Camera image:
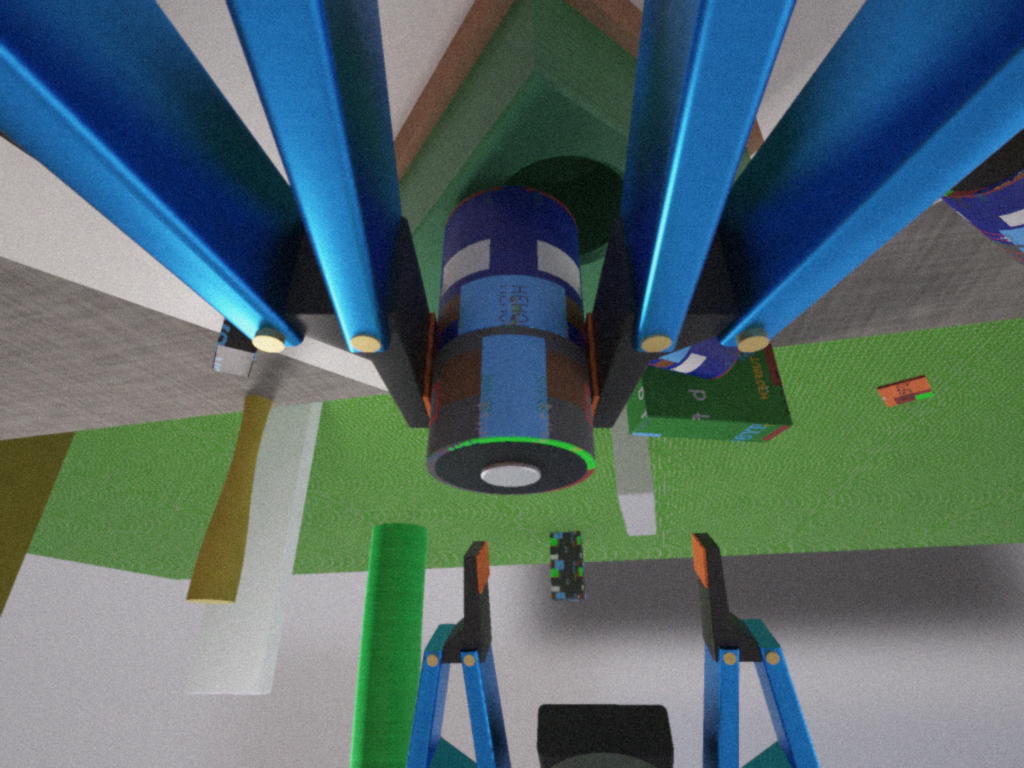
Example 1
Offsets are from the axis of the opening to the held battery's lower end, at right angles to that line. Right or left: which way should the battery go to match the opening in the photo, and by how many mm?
Right, 12.7 mm
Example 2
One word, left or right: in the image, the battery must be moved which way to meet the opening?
right
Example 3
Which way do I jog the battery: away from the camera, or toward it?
toward
